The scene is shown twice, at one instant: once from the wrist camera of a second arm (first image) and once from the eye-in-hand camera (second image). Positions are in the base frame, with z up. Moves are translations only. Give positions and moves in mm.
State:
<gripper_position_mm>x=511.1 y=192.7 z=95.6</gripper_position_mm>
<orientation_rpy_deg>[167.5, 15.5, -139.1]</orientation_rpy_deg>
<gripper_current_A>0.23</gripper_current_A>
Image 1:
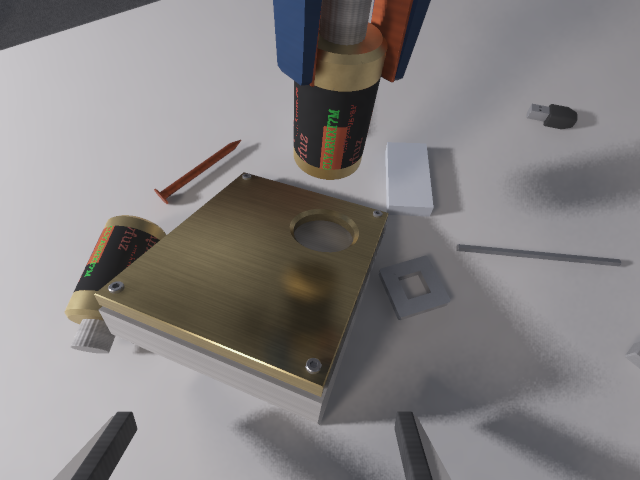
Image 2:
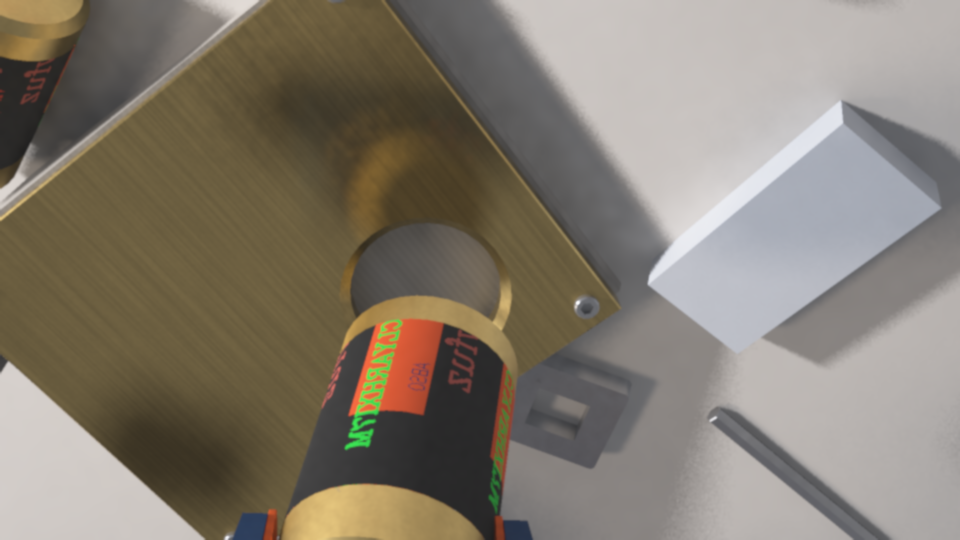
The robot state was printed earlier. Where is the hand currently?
x=511.1 y=192.7 z=95.6
